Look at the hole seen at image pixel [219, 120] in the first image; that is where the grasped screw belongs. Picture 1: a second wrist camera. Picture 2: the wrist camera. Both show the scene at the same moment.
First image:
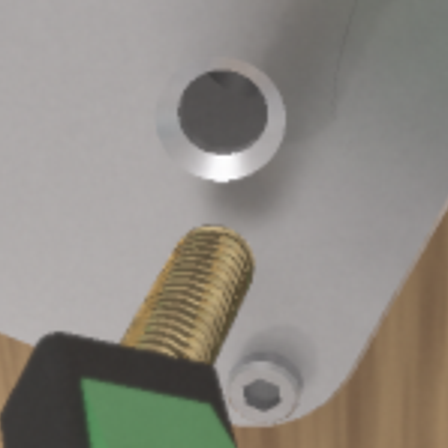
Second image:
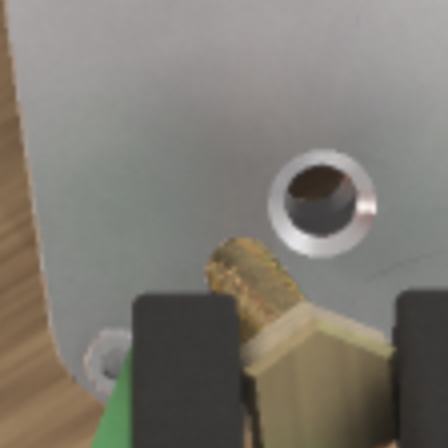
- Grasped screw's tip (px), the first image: (213, 263)
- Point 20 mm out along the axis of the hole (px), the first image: (152, 264)
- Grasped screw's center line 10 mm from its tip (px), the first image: (182, 324)
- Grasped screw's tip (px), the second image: (241, 272)
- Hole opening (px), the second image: (322, 203)
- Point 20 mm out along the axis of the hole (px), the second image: (340, 262)
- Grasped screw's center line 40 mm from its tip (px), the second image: (321, 398)
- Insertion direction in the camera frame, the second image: [0.00, -0.20, 0.98]
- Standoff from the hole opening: 5.2 mm
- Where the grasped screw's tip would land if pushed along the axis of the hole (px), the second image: (239, 256)
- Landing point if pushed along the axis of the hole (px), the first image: (228, 227)
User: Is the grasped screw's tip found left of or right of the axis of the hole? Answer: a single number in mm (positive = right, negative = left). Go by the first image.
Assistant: 3.6
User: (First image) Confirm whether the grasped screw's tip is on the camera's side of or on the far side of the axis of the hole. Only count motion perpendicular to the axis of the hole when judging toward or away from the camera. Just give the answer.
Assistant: Far side
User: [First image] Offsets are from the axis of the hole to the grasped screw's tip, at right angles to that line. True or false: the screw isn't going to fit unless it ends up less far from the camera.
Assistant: True
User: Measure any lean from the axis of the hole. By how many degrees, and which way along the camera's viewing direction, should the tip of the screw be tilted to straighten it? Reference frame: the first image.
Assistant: 6° toward the camera
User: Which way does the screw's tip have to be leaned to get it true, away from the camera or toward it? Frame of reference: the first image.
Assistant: Toward
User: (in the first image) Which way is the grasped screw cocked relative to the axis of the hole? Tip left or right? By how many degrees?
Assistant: Right, 2°
